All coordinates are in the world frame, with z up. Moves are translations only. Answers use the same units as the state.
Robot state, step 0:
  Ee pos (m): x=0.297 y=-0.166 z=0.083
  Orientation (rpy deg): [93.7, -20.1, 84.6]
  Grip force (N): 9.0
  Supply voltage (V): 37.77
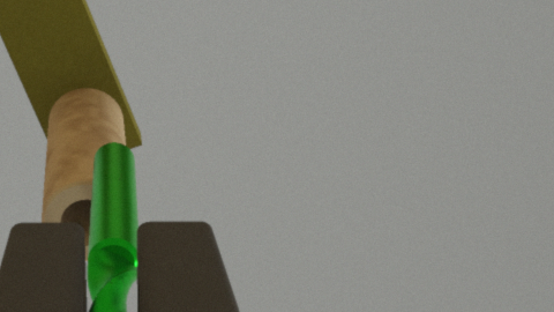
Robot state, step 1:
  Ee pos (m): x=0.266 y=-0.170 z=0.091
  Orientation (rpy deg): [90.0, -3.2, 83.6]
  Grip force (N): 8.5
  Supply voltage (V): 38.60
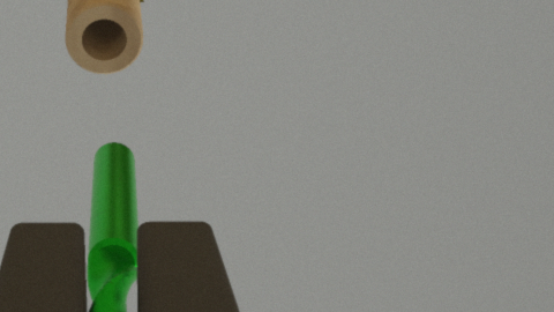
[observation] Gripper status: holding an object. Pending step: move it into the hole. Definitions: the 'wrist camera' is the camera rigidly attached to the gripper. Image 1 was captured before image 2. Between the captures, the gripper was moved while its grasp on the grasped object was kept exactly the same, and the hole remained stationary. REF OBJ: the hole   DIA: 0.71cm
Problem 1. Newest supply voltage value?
38.60 V
